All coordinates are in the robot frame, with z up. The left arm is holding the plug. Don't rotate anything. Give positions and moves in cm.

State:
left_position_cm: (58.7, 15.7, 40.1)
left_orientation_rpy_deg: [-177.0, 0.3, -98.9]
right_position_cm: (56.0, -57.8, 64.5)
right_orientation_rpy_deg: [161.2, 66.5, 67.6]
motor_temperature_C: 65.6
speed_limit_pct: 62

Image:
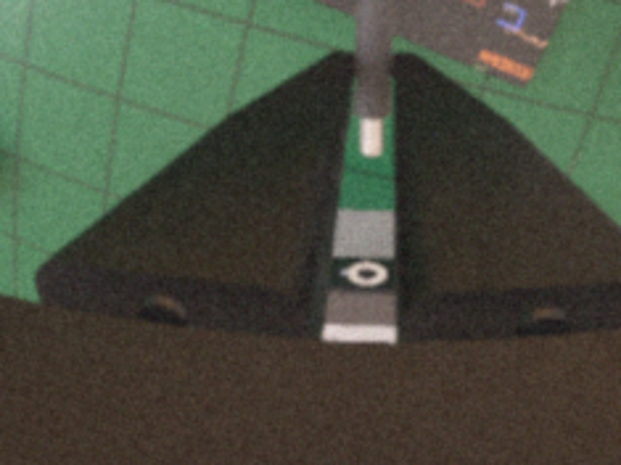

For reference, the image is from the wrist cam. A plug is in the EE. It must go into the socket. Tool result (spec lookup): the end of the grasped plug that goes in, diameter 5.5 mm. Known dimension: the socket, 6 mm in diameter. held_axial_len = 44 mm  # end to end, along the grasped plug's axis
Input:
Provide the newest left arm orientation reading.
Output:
[-177.0, 0.3, -98.9]
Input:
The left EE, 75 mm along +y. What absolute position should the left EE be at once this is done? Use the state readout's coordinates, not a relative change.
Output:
(58.7, 23.2, 40.1)
